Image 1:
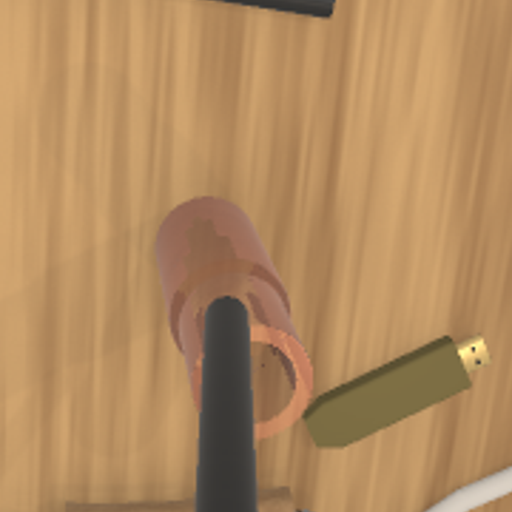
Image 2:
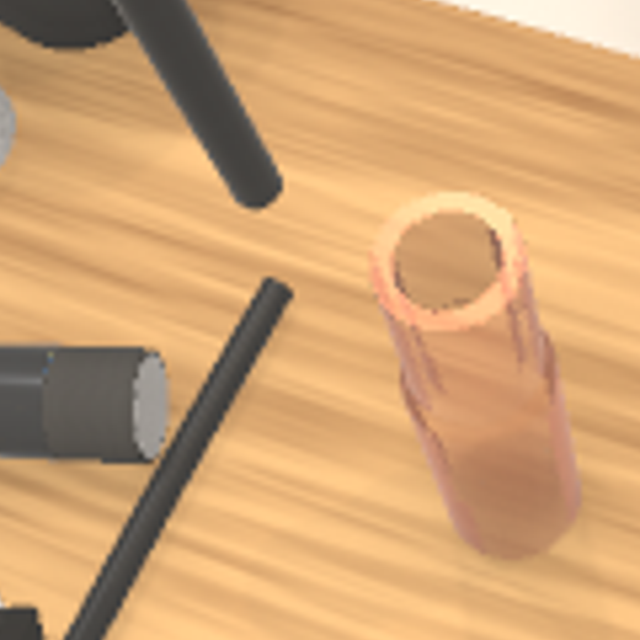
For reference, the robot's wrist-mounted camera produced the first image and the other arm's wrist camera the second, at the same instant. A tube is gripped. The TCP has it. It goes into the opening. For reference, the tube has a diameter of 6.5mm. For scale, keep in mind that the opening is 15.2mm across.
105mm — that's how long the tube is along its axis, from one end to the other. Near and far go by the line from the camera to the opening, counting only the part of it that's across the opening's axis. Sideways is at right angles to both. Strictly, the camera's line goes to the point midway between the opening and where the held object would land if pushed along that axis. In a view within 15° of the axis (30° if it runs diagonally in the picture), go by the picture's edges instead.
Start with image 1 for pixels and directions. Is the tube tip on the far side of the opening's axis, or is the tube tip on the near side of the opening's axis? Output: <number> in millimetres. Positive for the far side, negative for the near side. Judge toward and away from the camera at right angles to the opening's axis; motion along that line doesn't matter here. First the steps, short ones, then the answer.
Image 1: tip at [226, 317], opening at [252, 383]
Image 2: tip at [257, 185], opening at [447, 260]
Let g be the gap along the axis, d the offset away from image 1's camera, and s the offset to the right in image 1
s ≈ -0.5 mm
In image 1 it looks -10.4 mm out along the axis: 0.38 g + 0.92 d = -10.4
In image 2 it looks 15.1 mm out along the axis: 0.49 g - 0.21 d + 0.85 s = 15.1
Solving: g = 22.8 mm, d = -20.7 mm
Answer: -20.7

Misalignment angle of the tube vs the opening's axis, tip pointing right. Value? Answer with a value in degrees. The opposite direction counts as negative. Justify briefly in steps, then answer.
Tip at [226, 317]
50 mm back along its center line: [226, 464]
If it were straight, that would be at [273, 458]
The difference has a component of 46.3 px left
At about 9.01 px/mm, that's 46.3 / 9.01 = 5.1 mm
Its rear end leans asin(5.1 / 50) = 6° that way, so its tip points right
Answer: 6
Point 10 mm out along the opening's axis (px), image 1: [260, 405]
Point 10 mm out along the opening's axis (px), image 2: [436, 223]
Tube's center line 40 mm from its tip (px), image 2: [164, 24]
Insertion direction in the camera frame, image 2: [-0.02, 0.44, 0.90]
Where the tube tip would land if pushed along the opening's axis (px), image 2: [294, 272]
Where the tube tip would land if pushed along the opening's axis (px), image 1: [212, 273]
